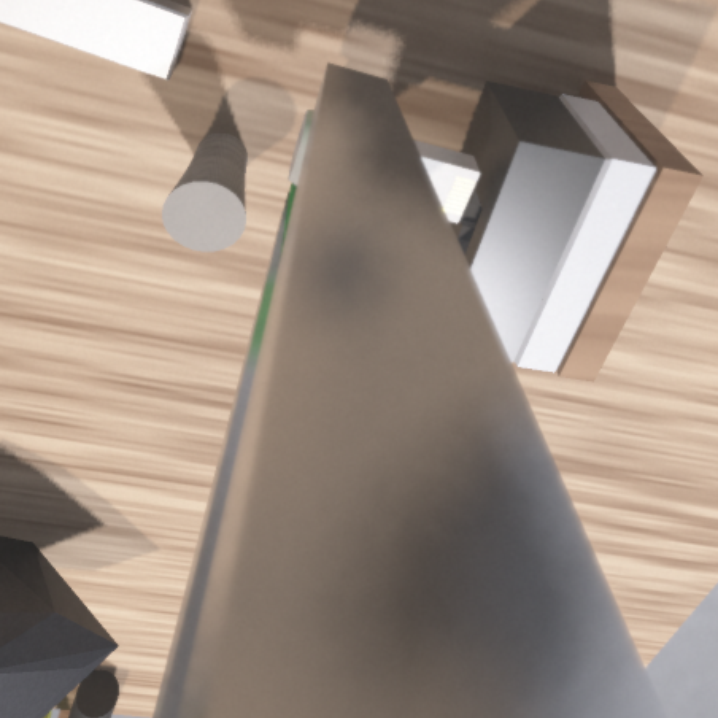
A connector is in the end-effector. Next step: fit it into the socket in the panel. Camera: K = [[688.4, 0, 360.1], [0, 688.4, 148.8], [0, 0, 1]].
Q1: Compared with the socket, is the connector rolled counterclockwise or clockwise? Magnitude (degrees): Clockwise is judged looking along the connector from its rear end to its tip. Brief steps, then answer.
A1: Across its tip, its midline runs from [456, 214] to [478, 164]
Matched to the socket, that would run from [456, 214] to [478, 164]
So it's rolled about 0°
=> 0°
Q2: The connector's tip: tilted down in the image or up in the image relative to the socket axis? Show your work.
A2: Tip at [466, 189]
30 mm back along its center line: [317, 150]
If it were straight, that would be at [314, 160]
The difference has a component of 10.8 px up in the image
At about 5.35 px/mm, that's 10.8 / 5.35 = 2.0 mm
Its rear end leans asin(2.0 / 30) = 4° that way, so its tip points down in the image
=> Down
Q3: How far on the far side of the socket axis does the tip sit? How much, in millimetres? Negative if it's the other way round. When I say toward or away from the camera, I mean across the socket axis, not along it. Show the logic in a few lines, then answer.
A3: Tip at [466, 189], socket at [469, 224]
Gap along the axis ≈ 2.9 mm
Pushed straight in, it lands at [481, 192]
Its miss has a component of 6.0 px toward the camera
Scale that way ≈ 1.65 px/mm
Offset = 6.0 / 1.65 = 3.6 mm
=> -3.6
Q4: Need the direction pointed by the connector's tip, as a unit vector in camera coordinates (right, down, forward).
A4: [0.95, 0.26, 0.15]
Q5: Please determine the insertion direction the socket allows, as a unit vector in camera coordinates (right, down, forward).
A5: [0.97, 0.19, 0.15]
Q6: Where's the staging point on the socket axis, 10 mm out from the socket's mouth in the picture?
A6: [421, 215]
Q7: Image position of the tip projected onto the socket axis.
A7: [455, 222]
